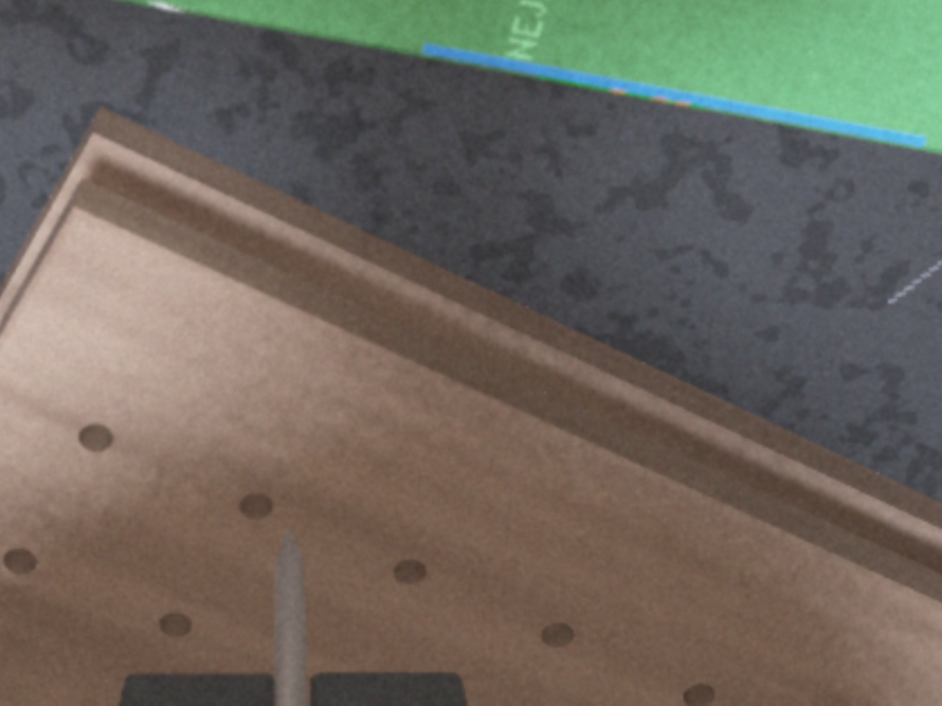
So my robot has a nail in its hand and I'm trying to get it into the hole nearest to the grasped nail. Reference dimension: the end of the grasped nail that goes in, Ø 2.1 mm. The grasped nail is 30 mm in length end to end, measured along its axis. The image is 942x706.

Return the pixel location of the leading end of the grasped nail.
(289, 529)
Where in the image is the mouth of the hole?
(256, 506)
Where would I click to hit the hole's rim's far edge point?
(256, 519)
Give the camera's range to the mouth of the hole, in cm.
10.7 cm
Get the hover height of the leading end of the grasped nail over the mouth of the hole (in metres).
0.0002
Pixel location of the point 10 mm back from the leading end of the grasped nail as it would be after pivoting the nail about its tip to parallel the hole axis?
(290, 647)
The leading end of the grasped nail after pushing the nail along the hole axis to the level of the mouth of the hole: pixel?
(289, 527)
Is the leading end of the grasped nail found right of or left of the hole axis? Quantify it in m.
0.0024 m right
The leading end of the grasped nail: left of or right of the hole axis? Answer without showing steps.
right
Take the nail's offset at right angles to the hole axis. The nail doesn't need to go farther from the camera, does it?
No, it doesn't.
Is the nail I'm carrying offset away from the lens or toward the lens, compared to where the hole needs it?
It's offset away from the lens.
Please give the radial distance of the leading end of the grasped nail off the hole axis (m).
0.0031
